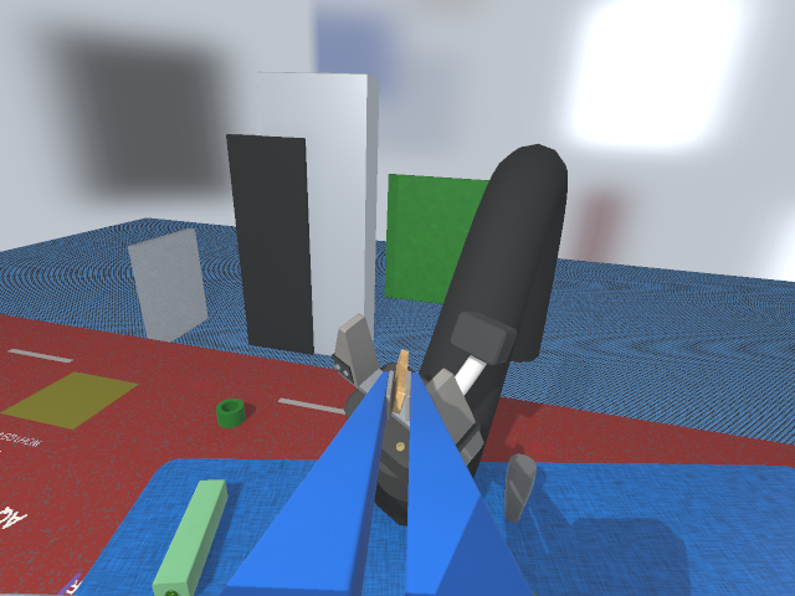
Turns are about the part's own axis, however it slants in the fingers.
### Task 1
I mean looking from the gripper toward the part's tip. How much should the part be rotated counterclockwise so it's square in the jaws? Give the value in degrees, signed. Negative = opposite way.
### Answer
15

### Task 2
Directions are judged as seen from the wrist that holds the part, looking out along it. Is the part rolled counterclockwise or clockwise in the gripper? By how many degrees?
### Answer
Clockwise, 15°

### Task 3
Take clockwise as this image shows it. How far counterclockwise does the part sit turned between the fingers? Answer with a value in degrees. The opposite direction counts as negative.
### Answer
-15
